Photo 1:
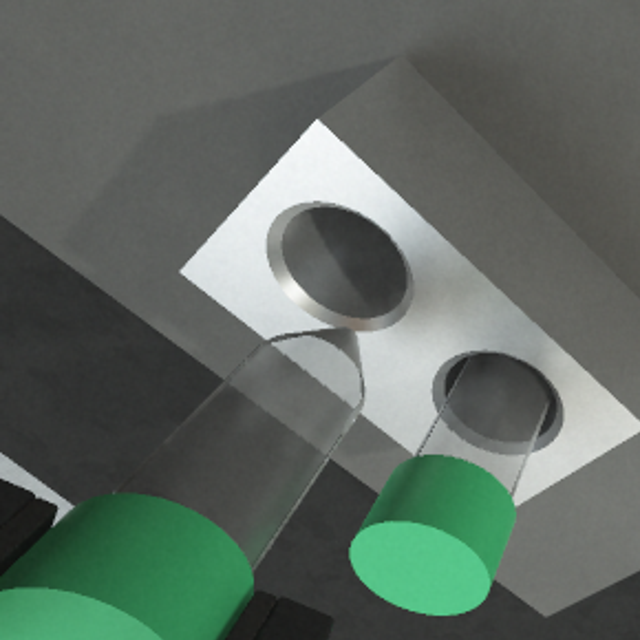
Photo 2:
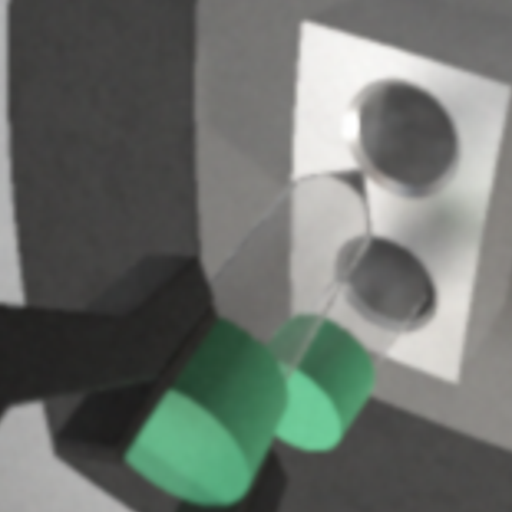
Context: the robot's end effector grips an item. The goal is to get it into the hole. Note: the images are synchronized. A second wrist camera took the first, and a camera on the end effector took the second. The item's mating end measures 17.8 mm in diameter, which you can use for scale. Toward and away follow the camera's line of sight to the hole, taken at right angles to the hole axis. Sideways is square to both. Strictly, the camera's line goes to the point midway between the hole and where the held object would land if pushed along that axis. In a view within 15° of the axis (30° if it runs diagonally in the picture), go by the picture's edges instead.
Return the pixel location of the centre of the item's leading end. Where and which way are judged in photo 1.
(345, 338)
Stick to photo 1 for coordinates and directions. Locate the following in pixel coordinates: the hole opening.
(340, 270)
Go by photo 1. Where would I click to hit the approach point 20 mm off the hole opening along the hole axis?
(282, 335)
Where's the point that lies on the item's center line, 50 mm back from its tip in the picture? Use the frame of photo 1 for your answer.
(193, 523)
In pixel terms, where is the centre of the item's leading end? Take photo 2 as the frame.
(355, 177)
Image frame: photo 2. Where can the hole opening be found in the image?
(400, 139)
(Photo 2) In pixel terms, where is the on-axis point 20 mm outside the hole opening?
(348, 186)
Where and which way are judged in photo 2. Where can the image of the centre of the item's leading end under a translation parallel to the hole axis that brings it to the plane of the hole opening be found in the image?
(368, 166)
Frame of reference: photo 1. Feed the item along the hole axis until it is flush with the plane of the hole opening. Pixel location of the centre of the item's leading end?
(358, 321)
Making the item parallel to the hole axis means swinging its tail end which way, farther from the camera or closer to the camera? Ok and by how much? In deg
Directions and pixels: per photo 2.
Farther, 7 deg
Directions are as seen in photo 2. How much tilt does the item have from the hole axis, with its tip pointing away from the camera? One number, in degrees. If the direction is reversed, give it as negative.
7
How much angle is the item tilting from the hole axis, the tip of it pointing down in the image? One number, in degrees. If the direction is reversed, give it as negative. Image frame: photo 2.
-6
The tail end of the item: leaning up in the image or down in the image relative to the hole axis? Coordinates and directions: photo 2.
Down
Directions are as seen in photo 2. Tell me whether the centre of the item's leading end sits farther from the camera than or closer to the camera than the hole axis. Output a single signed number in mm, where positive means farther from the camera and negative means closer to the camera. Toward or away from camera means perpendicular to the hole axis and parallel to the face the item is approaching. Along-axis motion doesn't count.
10.3
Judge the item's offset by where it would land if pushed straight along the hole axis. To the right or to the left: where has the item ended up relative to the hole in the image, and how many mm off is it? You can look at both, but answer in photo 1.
To the right, 7.5 mm
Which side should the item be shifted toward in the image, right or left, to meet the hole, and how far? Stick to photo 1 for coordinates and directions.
Left, 7.5 mm
